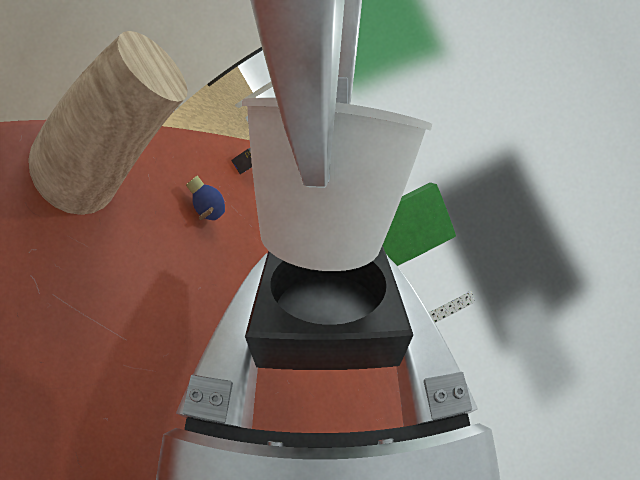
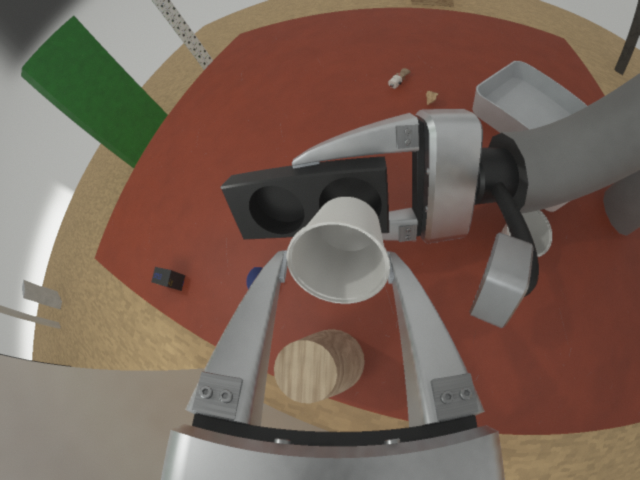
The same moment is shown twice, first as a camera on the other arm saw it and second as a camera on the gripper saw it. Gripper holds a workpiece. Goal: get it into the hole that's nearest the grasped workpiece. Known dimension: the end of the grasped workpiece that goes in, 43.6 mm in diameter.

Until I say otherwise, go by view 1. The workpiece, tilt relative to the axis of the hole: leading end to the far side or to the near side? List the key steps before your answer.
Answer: If it were straight, the workpiece would be seen about 59° from end-on
It's seen about 62° from end-on
Its back end leans 62 - 59 = 3° to the far side, so its leading end points to the near side
=> near side

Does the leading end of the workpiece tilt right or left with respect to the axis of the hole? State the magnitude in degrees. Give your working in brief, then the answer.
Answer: Leading end at (321, 234)
30 mm back along its center line: (332, 152)
If it were straight, that would be at (321, 152)
The difference has a component of 10.7 px right
At about 3.18 px/mm, that's 10.7 / 3.18 = 3.4 mm
Its back end leans asin(3.4 / 30) = 7° that way, so its leading end points left
=> left, 7°

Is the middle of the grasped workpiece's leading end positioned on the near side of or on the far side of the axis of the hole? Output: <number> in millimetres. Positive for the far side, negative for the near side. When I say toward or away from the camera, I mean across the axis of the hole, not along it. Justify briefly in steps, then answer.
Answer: View 1: leading end at (321, 234), hole at (328, 279)
View 2: leading end at (347, 225), hole at (350, 205)
Let g be the gap along the axis, d the offset away from view 1's camera, and s the offset to the right in view 1
s ≈ -3.1 mm
In view 1 it looks 15.9 mm out along the axis: 0.76 g + 0.65 d + 0.01 s = 15.9
In view 2 it looks 0.0 mm across the axis (right is positive): -0.98 d - 0.19 s = 0.0
Solving: g = 20.4 mm, d = 0.6 mm
=> +0.6
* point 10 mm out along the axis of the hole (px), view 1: (329, 259)
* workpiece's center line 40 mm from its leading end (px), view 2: (338, 262)
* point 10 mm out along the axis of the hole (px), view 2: (349, 213)
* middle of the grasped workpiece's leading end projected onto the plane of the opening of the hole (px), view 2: (349, 209)
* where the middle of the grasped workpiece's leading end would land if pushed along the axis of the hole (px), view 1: (321, 278)
